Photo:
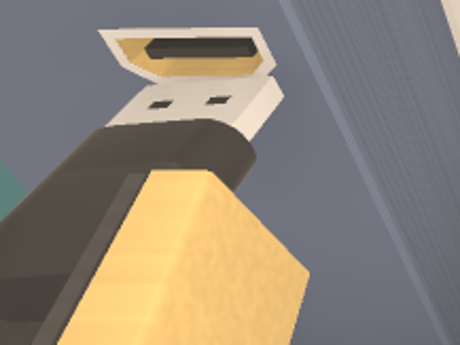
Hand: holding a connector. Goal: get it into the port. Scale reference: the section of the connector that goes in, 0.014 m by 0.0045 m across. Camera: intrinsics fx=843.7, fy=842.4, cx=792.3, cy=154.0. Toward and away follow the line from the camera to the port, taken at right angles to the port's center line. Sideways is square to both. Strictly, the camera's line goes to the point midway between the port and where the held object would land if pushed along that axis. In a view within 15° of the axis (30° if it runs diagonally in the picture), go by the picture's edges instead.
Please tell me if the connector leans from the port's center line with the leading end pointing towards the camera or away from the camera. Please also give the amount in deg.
2° away

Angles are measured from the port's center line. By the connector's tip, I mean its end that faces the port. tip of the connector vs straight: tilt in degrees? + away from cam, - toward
+2°

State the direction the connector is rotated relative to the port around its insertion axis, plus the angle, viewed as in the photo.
counterclockwise, 4°

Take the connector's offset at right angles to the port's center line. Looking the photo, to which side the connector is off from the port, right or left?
Right

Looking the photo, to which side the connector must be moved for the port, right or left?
Left

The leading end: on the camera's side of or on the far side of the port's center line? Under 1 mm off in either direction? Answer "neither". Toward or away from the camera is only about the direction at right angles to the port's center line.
Far side

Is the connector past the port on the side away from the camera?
Yes
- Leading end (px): (221, 96)
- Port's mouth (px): (194, 57)
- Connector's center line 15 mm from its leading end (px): (141, 187)
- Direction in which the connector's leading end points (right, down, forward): [-0.02, -0.63, 0.77]
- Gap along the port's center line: 1.1 mm
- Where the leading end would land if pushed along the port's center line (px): (226, 90)
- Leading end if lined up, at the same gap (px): (188, 63)
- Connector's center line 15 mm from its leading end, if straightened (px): (141, 190)
